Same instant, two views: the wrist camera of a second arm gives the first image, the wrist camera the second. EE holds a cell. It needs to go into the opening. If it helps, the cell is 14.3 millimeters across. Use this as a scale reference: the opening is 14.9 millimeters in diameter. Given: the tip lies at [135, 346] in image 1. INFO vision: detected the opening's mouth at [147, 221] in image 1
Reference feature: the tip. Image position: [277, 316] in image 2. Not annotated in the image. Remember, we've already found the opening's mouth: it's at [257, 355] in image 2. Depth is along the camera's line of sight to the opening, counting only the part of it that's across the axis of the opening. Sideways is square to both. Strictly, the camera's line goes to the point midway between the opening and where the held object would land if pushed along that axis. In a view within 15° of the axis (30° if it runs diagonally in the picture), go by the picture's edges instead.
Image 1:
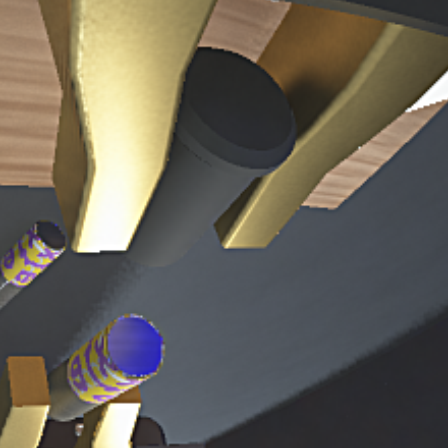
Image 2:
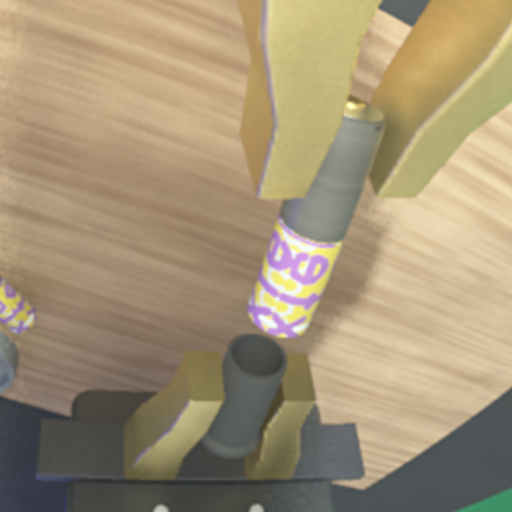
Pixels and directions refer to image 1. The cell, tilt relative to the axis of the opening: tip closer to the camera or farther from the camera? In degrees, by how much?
2° farther
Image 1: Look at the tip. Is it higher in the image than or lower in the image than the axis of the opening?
Lower
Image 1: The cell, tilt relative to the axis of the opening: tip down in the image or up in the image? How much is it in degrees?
3° down
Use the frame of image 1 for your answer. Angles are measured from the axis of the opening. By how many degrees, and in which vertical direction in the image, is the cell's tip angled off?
3° down
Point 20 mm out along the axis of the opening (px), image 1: [112, 266]
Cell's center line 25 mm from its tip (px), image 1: [93, 374]
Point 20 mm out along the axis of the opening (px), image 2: [276, 301]
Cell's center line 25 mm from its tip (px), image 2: [313, 221]
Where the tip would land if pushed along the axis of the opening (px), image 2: [247, 397]
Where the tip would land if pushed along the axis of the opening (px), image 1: [192, 297]
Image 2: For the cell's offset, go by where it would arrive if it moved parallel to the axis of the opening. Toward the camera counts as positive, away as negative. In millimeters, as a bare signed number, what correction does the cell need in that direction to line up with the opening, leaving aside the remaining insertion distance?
-15.4
